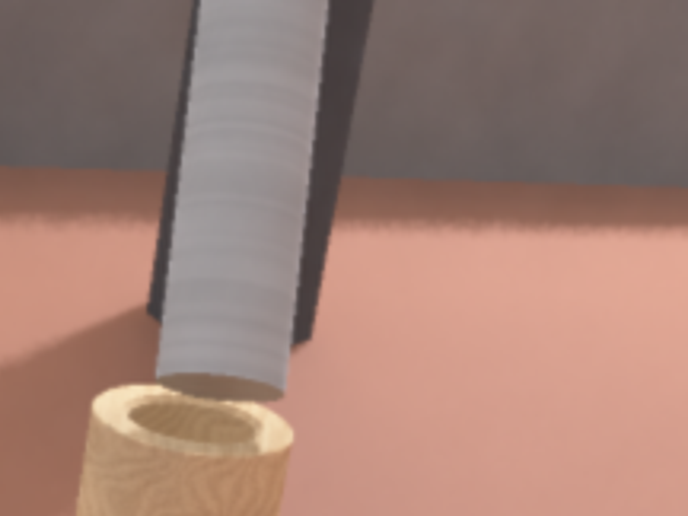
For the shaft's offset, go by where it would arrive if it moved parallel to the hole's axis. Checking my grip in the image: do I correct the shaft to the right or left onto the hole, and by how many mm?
Left, 4.3 mm

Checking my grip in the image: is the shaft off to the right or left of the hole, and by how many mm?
Right, 4.3 mm

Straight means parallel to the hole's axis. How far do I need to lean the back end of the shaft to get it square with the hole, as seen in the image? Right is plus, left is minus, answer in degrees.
3°

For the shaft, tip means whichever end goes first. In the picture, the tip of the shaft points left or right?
right

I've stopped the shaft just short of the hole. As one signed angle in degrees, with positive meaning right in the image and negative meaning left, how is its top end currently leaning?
-3°

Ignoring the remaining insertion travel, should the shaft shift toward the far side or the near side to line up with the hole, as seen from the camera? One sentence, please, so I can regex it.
It should shift toward the far side.

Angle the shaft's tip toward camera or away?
away

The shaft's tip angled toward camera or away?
toward
